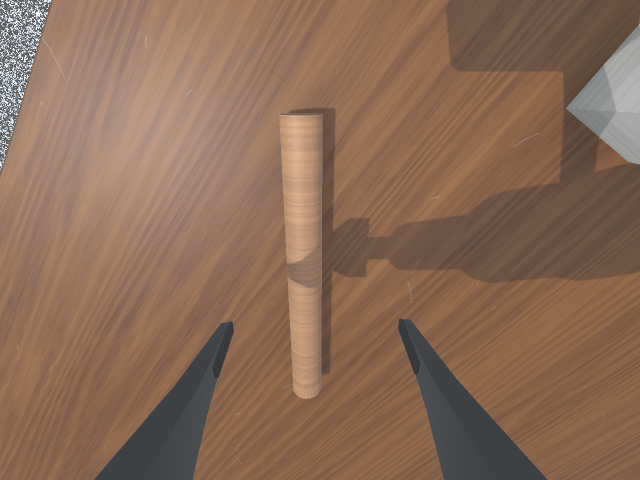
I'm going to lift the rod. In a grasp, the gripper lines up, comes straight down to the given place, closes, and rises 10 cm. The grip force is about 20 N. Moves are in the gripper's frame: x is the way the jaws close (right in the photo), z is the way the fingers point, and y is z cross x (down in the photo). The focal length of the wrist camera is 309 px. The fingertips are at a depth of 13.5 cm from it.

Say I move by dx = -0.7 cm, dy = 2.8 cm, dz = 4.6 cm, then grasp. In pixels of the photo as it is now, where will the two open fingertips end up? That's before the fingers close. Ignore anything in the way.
[245, 311] and [363, 309]

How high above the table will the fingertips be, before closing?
0.8 cm

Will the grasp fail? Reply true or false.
false

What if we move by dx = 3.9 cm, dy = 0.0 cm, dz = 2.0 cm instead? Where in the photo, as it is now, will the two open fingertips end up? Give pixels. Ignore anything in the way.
[321, 297] and [466, 294]

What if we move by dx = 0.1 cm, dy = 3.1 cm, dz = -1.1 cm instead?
[238, 396] and [398, 393]

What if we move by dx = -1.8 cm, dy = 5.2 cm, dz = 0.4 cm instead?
[213, 399] and [352, 396]

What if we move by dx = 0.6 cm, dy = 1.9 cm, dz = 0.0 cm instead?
[250, 358] and [405, 355]

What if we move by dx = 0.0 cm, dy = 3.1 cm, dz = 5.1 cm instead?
[258, 309] and [373, 307]

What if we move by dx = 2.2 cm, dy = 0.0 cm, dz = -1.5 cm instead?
[280, 350] and [461, 347]
